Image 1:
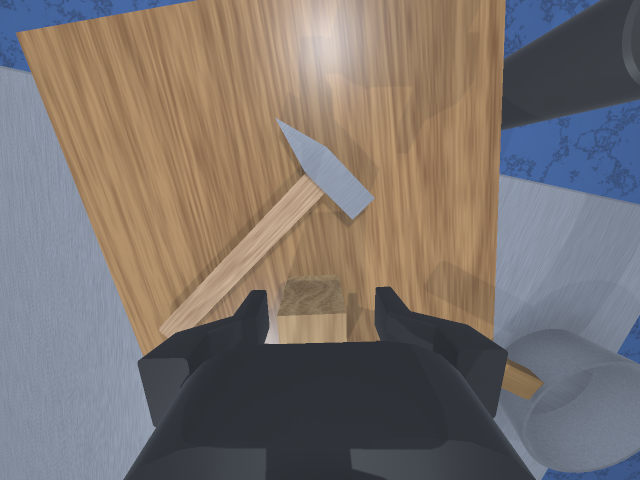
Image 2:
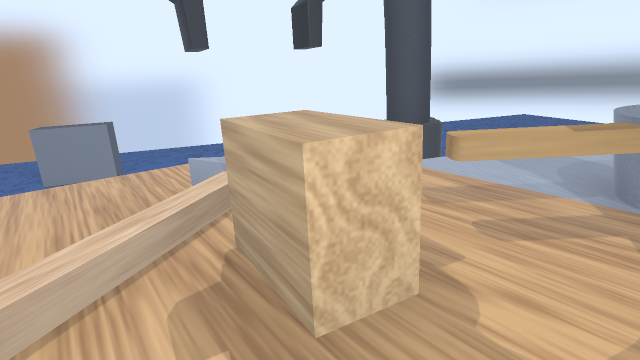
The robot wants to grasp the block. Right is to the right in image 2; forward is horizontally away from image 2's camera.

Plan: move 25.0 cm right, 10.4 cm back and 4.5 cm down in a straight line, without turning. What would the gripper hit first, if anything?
Nothing
